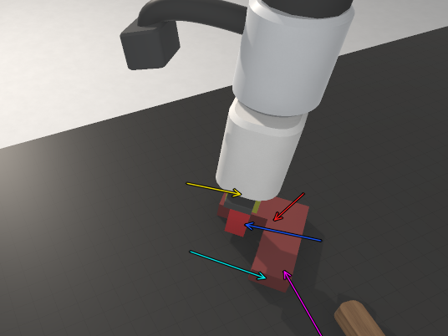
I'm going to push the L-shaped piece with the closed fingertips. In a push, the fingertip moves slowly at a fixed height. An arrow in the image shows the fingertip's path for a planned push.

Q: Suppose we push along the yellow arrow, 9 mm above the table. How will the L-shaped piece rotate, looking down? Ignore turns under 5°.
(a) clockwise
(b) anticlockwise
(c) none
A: a
